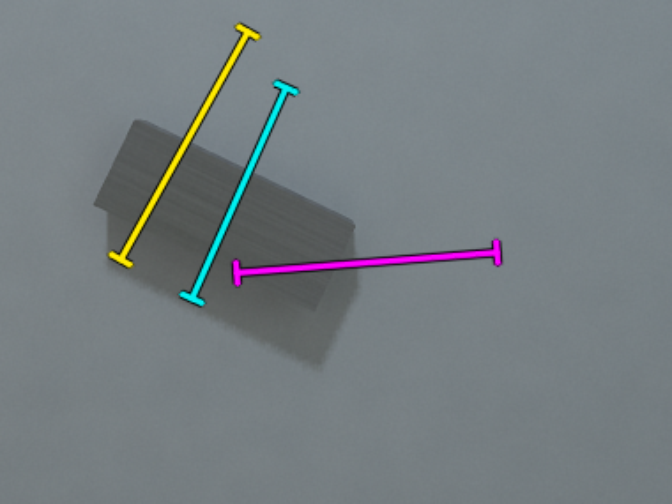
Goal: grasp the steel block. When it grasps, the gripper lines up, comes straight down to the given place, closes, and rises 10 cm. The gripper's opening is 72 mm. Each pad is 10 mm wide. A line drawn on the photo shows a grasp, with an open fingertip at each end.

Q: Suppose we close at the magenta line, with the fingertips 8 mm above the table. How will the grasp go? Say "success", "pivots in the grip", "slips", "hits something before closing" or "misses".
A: hits something before closing
